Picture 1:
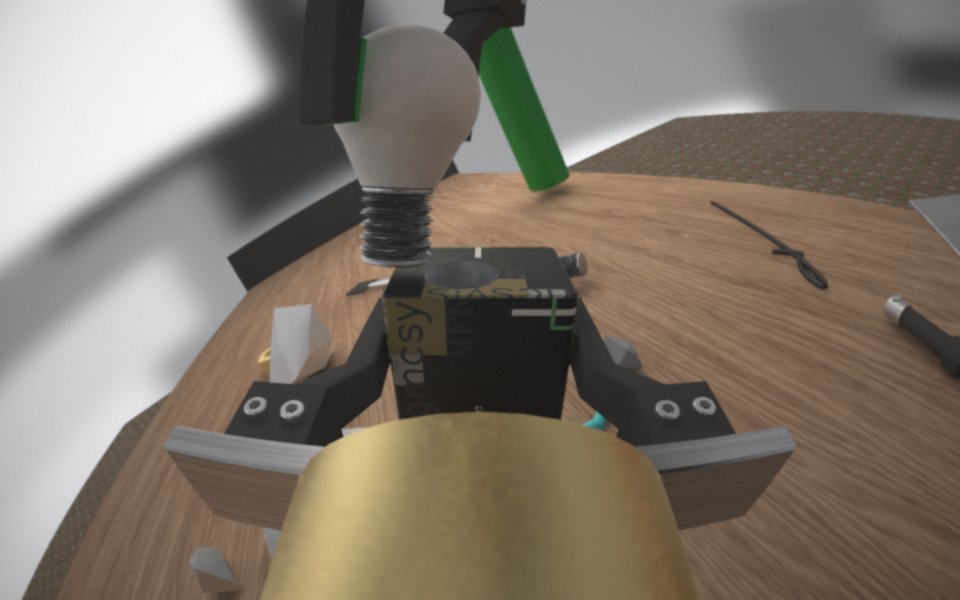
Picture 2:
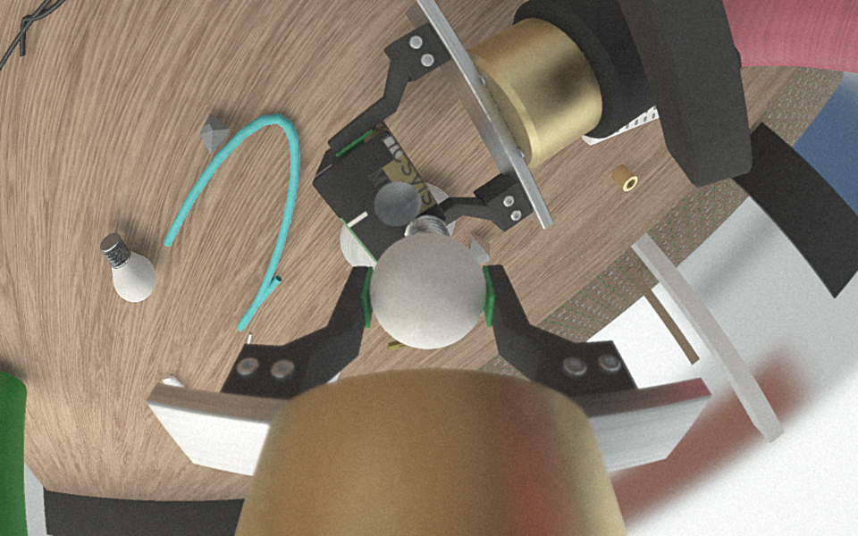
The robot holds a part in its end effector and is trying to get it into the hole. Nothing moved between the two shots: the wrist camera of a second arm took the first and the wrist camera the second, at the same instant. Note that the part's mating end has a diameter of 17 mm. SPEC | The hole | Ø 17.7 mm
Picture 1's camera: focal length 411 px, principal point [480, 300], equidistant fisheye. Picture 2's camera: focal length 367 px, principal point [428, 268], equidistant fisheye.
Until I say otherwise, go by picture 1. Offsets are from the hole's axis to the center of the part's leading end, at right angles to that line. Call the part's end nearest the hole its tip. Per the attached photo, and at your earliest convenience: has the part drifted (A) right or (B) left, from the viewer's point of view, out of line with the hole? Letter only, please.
B

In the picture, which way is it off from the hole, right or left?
left

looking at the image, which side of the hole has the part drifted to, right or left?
left

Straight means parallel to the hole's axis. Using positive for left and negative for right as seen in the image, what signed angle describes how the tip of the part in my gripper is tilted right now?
6°

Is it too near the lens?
Yes

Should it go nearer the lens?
No

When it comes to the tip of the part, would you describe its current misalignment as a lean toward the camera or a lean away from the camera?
Toward

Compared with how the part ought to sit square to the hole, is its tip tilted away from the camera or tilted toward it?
Toward it

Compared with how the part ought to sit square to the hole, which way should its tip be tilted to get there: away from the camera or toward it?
Away from the camera
